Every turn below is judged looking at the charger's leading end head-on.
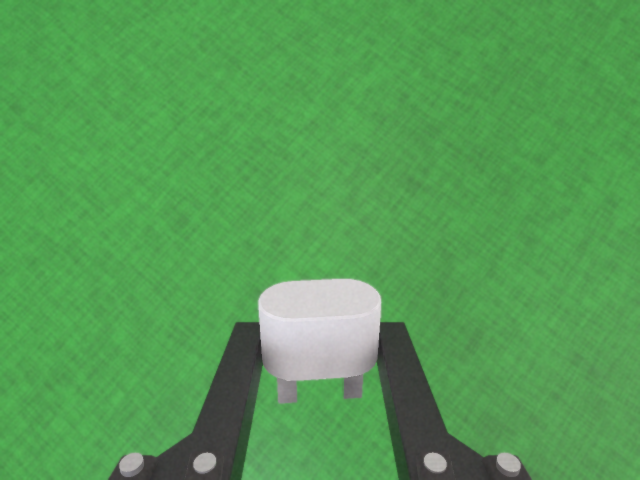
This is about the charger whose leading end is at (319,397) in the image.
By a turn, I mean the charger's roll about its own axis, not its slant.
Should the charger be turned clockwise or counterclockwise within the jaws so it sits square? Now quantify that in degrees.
Counterclockwise, 6°
